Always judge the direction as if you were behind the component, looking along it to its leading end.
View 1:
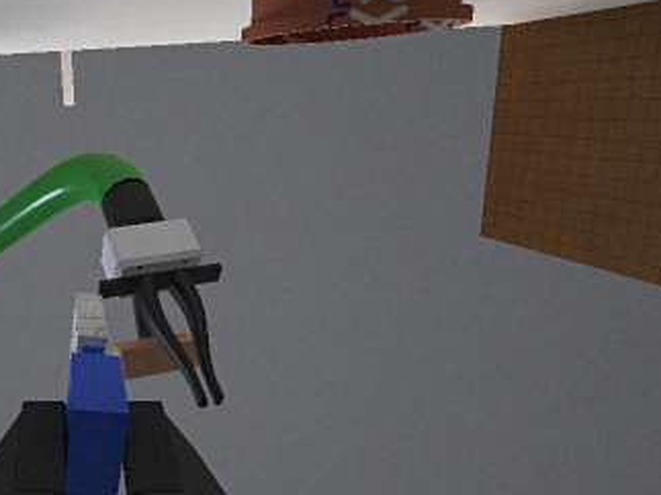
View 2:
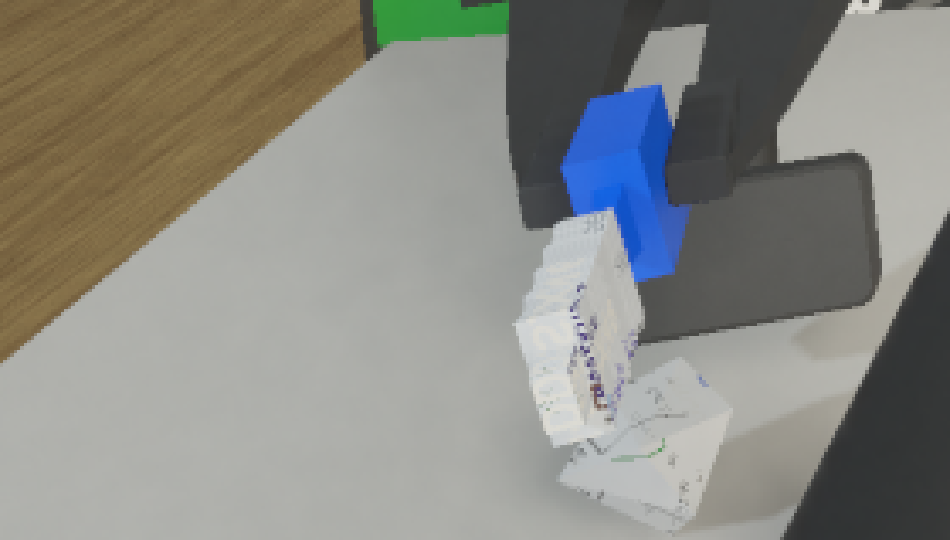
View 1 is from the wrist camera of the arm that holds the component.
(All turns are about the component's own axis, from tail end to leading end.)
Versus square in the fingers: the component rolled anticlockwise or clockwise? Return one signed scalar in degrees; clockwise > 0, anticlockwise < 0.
6
